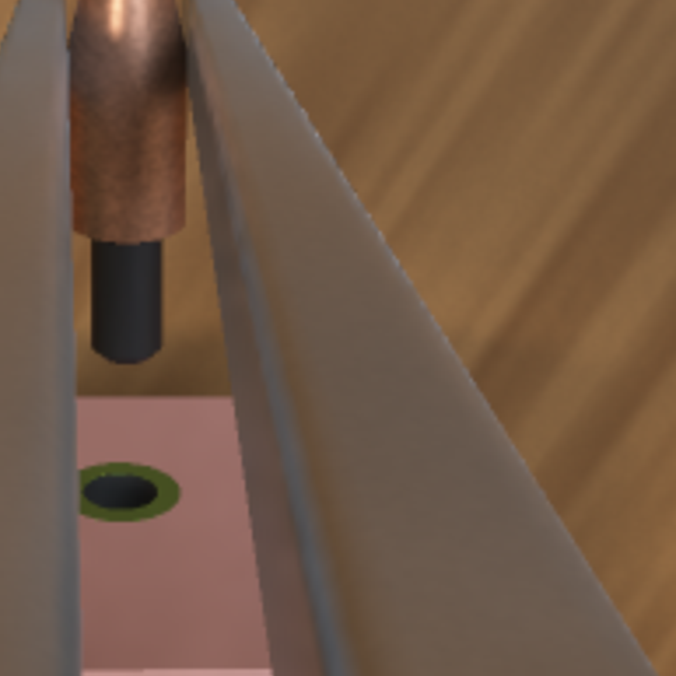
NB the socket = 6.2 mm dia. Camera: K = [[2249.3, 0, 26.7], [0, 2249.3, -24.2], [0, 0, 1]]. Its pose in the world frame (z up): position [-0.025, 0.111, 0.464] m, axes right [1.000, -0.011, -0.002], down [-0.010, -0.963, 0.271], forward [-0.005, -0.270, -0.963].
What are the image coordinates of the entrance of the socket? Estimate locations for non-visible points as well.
(120, 492)
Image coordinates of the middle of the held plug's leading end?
(126, 353)
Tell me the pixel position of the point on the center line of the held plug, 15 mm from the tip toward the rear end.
(126, 170)
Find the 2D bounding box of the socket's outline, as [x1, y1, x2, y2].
[83, 474, 157, 510]
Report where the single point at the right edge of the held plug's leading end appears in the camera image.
(151, 354)
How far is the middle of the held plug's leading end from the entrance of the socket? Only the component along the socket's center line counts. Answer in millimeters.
16.6 mm
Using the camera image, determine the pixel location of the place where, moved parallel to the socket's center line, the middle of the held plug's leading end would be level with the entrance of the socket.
(126, 546)
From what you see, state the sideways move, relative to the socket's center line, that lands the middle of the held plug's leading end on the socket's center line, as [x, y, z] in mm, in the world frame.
[-0.1, 0.0, -8.7]
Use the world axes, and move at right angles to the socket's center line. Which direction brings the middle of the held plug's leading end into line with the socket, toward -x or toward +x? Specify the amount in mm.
0.1 mm -x
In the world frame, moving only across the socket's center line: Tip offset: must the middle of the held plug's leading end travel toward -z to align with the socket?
yes
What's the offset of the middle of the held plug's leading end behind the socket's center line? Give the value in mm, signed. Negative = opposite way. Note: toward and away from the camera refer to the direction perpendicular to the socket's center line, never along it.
-8.7
